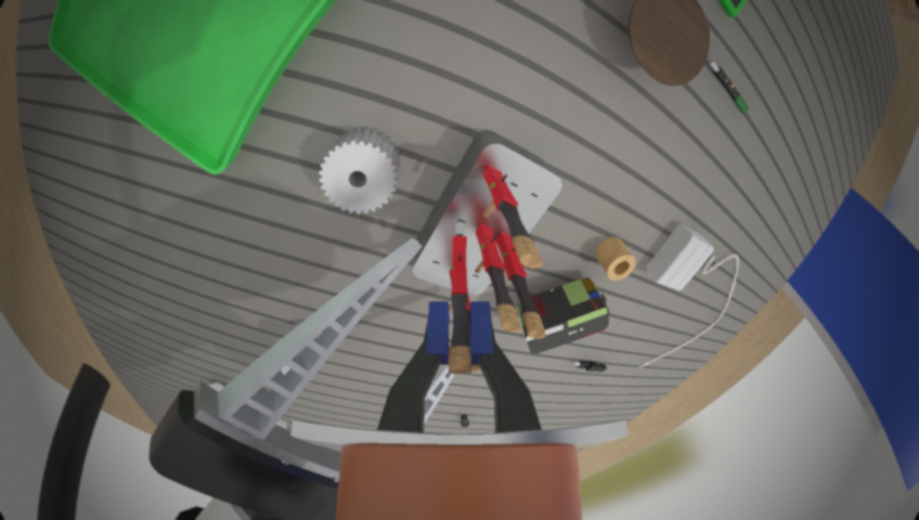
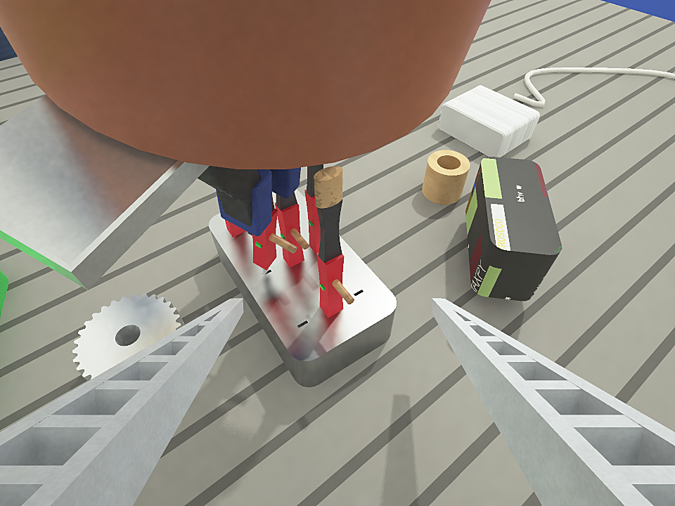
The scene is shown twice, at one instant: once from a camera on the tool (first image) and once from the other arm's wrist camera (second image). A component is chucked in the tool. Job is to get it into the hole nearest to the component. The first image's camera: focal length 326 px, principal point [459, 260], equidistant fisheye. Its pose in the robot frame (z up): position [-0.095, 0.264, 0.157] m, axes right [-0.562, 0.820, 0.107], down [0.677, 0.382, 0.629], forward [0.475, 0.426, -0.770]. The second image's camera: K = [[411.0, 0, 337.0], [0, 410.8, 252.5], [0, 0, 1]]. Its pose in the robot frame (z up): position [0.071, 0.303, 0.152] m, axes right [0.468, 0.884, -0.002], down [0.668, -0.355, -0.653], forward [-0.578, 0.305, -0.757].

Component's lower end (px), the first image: [459, 223]
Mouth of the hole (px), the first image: [461, 221]
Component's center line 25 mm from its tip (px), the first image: [459, 264]
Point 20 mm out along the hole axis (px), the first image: [466, 245]
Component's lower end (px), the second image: [265, 273]
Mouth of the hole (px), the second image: [266, 272]
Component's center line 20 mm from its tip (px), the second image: [264, 247]
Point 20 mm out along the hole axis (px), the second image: [259, 238]
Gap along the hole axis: 1 mm
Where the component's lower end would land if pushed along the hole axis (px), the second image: [265, 275]
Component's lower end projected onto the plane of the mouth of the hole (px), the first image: [459, 222]
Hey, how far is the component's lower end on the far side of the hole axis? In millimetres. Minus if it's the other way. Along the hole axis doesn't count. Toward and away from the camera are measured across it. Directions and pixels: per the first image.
0
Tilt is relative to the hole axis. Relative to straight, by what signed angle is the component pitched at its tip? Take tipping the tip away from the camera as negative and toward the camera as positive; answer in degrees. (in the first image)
+11°
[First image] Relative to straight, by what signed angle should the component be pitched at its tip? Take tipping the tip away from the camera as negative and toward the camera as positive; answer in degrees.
-11°
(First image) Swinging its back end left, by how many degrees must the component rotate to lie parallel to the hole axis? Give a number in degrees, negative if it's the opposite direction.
-8
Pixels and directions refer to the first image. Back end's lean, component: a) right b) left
b
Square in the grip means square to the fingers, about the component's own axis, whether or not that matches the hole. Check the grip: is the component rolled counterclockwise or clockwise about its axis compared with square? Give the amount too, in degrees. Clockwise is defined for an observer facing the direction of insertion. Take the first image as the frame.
Can't tell exactly from this view: somewhere between 16° clockwise and 16° counterclockwise. A closer look or another angle would help.
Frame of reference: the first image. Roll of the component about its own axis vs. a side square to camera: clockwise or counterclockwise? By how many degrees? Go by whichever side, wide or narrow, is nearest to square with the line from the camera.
Can't tell exactly from this view: probably between 18° clockwise and 24° counterclockwise. I'd look again from closer, or from another side.
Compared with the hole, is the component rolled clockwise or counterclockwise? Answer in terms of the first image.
Counterclockwise
